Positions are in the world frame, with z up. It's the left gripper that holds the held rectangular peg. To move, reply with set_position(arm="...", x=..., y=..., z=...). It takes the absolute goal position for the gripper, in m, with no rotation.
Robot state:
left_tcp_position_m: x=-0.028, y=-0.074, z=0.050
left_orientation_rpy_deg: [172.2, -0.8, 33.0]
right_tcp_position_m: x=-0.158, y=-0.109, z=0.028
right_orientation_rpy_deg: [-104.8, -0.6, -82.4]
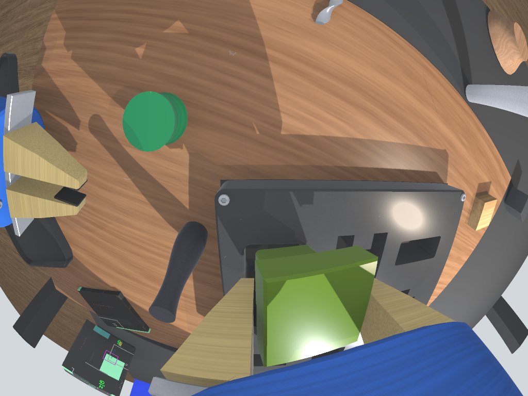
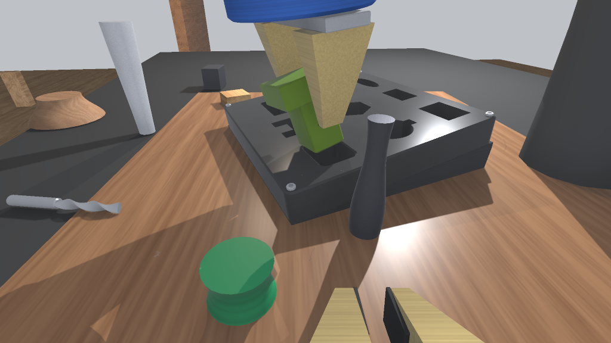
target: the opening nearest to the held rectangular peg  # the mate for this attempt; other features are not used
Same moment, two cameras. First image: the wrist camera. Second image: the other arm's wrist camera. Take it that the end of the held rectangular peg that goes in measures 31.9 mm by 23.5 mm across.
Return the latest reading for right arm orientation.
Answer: [-104.8, -0.6, -82.4]
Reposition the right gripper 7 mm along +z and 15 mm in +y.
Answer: set_position(arm="right", x=-0.158, y=-0.094, z=0.035)
